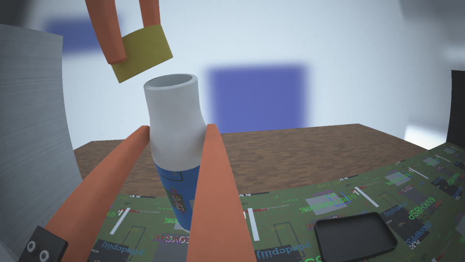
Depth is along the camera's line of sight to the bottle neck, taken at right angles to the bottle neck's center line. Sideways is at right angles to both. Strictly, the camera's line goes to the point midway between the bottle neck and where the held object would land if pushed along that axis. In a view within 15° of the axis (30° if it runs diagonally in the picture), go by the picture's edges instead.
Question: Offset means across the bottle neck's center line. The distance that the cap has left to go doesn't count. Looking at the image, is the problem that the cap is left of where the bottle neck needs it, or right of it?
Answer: It's left of it.
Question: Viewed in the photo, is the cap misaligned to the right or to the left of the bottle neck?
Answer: Left
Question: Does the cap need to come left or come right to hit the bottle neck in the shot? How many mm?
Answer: Right, 12.0 mm
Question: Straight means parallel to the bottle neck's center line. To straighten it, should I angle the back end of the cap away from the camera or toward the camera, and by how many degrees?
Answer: Toward the camera, 7 degrees
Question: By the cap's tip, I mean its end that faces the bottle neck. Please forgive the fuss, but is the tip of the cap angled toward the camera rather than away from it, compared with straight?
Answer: Yes
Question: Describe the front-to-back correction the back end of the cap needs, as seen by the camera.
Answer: Leaning toward the camera
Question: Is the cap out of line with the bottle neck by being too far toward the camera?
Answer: No
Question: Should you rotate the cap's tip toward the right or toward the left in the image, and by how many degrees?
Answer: Toward the left, 15°
